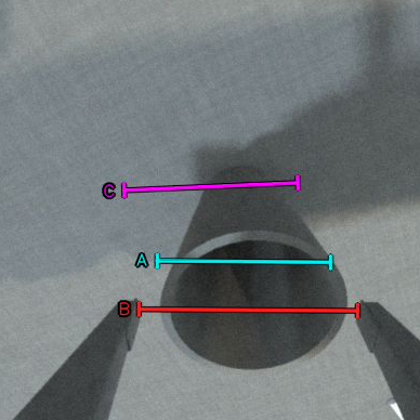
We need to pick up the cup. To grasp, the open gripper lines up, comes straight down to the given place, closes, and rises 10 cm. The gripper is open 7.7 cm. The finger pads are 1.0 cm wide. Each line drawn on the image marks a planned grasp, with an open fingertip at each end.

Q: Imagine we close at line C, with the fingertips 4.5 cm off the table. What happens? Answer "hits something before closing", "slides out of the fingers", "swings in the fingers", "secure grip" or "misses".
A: slides out of the fingers
